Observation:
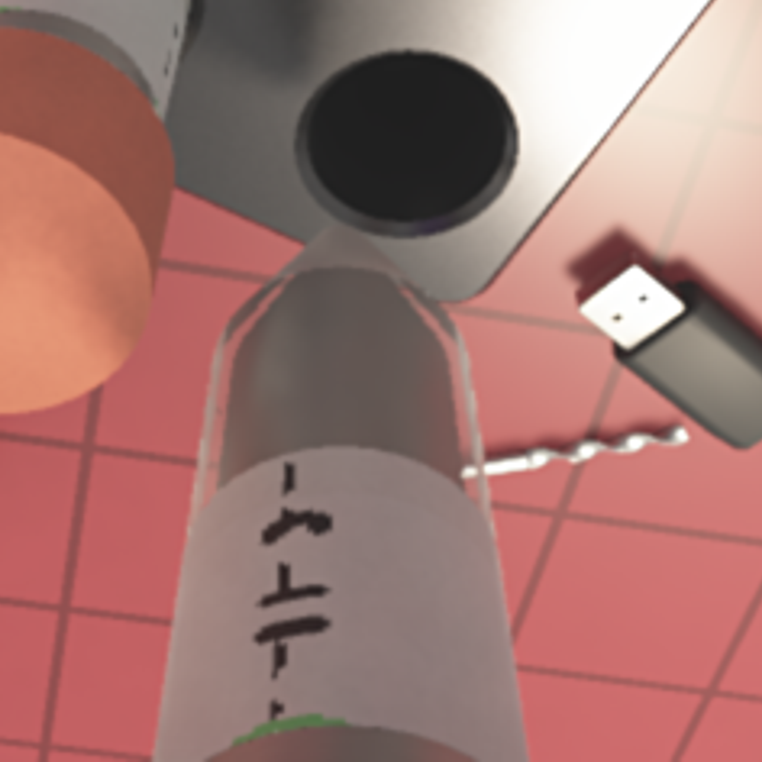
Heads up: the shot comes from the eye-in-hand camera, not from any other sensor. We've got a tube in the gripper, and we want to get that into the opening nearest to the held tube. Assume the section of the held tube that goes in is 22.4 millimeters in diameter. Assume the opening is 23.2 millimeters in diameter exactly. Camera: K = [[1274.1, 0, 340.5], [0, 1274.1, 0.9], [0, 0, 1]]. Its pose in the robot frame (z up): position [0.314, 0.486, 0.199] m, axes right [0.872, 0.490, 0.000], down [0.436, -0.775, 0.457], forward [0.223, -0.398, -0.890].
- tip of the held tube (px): (341, 248)
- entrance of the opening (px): (407, 147)
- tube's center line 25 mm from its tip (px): (341, 413)
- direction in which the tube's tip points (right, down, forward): [0.00, -0.37, 0.93]
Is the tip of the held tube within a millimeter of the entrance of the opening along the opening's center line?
no
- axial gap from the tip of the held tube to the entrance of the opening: 18.3 mm
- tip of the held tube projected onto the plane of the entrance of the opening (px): (341, 147)
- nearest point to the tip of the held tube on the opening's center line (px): (415, 248)
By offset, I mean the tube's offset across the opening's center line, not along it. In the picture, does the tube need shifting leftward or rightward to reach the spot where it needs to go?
It needs shifting rightward.
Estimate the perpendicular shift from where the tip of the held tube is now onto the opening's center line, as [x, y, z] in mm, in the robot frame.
[6.6, 3.7, 0.0]
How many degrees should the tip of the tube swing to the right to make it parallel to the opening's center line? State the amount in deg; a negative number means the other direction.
0
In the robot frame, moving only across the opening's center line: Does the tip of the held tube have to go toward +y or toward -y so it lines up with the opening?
+y
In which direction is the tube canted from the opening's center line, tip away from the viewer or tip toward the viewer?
away
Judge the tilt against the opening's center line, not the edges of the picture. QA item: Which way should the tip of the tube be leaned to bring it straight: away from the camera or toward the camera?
The tip should be leaned 5° toward the camera.
